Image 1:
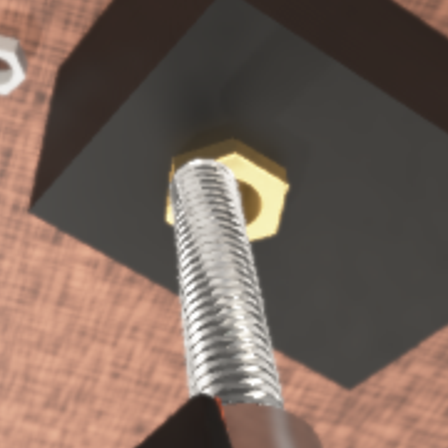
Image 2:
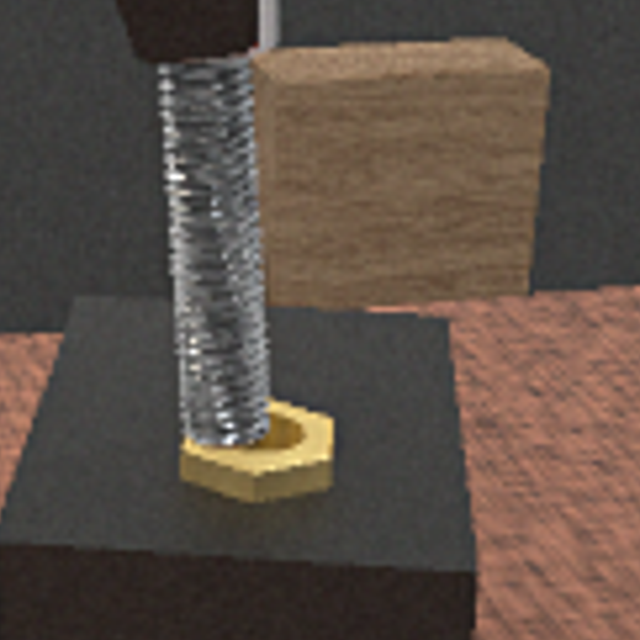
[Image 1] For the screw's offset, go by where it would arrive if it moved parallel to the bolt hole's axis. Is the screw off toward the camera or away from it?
toward

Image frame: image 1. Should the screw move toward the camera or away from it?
away

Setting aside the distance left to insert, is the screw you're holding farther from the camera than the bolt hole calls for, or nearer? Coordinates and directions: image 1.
Nearer

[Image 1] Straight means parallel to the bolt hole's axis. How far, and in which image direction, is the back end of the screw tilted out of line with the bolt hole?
4° to the right

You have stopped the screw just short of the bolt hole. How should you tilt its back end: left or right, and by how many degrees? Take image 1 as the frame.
Left, 4°

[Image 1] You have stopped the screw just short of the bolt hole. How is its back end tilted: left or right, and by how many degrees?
Right, 4°

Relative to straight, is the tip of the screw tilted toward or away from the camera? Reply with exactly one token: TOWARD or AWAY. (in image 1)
AWAY

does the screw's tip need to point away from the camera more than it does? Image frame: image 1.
no

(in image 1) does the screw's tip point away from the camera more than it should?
yes

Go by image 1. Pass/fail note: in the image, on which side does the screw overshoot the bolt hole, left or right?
Left

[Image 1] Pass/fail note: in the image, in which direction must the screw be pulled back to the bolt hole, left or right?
Right

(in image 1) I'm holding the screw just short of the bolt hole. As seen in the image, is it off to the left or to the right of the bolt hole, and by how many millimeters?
To the left, 4 mm
